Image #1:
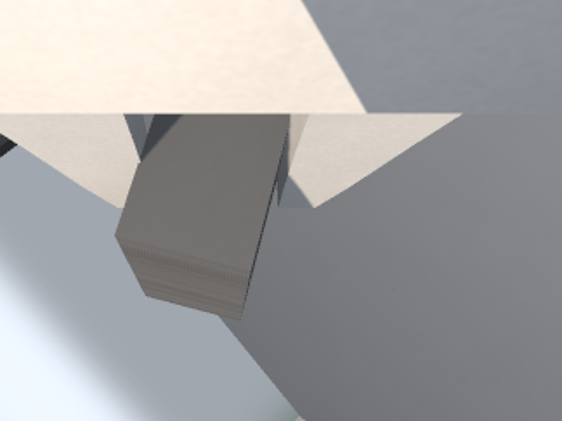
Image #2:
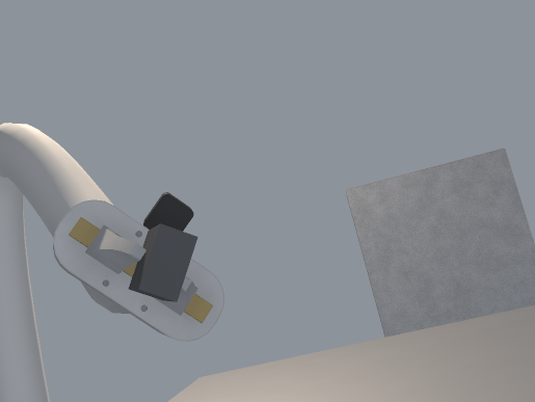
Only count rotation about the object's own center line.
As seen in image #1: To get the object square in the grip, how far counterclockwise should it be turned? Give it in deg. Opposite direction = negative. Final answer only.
15.0
